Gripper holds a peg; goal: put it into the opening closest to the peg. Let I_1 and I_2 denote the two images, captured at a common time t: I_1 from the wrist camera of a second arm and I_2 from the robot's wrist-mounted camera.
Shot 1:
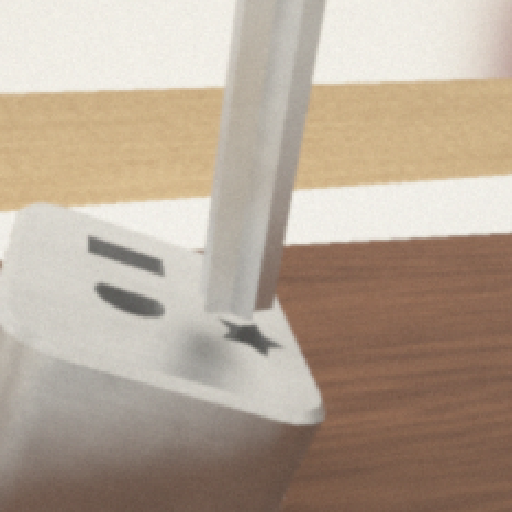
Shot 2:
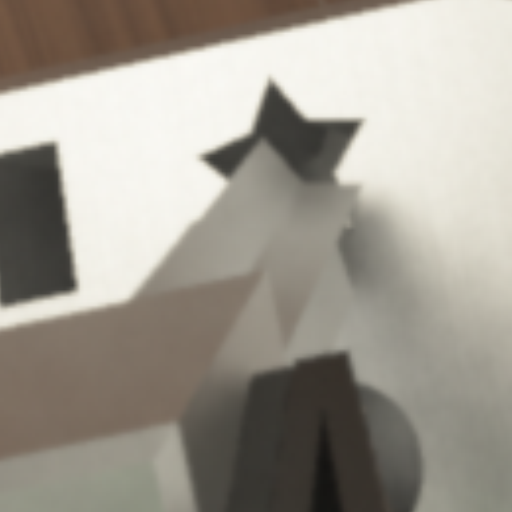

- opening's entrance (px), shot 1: [250, 336]
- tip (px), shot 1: [233, 305]
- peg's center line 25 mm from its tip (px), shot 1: [252, 177]
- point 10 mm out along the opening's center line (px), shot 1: [269, 292]
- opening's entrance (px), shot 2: [285, 166]
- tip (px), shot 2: [283, 231]
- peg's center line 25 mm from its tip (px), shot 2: [236, 309]
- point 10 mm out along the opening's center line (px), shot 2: [264, 160]
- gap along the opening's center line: 0.51 cm
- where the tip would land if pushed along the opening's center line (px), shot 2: [293, 233]
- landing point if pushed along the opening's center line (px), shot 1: [224, 328]
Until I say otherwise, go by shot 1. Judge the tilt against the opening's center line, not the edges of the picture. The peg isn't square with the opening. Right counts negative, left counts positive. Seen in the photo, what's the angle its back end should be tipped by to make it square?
-13°
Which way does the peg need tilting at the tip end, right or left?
Left
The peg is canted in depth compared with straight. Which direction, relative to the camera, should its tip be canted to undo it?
Toward the camera
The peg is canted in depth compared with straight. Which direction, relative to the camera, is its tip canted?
Away from the camera
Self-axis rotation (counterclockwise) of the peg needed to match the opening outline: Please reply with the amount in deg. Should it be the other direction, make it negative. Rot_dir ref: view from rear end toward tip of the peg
0
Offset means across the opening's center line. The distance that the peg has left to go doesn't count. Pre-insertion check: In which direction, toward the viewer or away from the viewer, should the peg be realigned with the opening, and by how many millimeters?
Away from the viewer, 1.4 mm
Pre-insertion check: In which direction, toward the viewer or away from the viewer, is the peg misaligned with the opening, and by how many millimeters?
Toward the viewer, 1.4 mm
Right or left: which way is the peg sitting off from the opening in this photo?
left
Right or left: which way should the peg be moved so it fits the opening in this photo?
right
